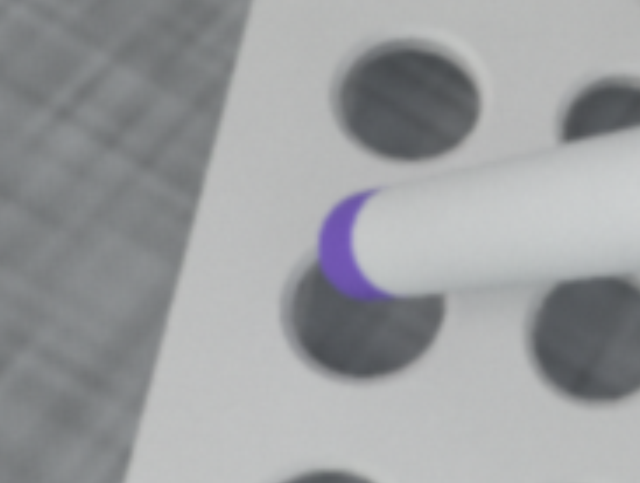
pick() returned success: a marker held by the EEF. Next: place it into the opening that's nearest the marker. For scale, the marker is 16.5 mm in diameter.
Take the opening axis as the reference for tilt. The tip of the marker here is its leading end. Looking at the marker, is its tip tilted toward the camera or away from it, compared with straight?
away

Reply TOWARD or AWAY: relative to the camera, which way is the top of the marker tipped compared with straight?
TOWARD

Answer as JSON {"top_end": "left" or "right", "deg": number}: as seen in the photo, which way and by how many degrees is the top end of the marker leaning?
{"top_end": "right", "deg": 25}

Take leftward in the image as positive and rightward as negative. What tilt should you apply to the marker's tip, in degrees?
-25°

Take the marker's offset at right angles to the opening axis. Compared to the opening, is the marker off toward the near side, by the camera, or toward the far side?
Toward the far side, 7 mm.
